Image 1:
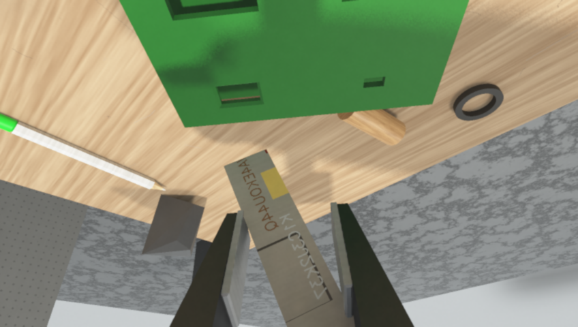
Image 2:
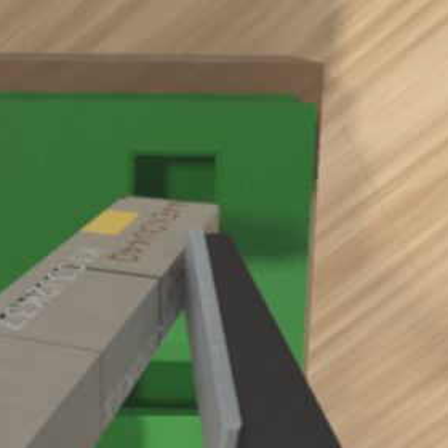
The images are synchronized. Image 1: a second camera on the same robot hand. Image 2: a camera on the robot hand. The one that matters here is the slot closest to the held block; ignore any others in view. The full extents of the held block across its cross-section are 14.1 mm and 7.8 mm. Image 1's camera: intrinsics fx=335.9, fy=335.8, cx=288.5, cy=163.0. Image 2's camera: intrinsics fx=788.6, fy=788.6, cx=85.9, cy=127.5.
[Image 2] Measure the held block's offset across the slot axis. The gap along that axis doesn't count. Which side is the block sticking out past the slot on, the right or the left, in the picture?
left
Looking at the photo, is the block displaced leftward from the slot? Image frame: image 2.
Yes
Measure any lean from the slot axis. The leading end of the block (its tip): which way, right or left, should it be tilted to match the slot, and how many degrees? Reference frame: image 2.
Left, 21.1°
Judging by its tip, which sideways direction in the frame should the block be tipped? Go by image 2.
Left
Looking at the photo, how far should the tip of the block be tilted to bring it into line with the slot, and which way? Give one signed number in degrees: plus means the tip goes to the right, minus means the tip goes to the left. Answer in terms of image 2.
-21.1°
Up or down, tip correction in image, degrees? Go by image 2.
Down 1.7°
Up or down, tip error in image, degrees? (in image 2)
Up 1.7°
